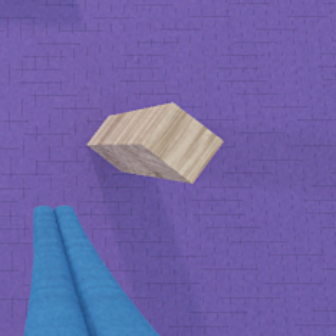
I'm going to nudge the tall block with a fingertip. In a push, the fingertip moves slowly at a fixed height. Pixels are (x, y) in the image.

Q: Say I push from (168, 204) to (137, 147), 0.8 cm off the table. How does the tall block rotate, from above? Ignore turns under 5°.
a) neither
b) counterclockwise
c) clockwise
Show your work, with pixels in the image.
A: In the image, it goes mostly up.
The center of mass is at (142, 143). Projected to the push's height, it's at (118, 143).
The push's line passes right of the center of mass.
Pushing up, right of the center of mass, turns it counterclockwise.
Answer: b
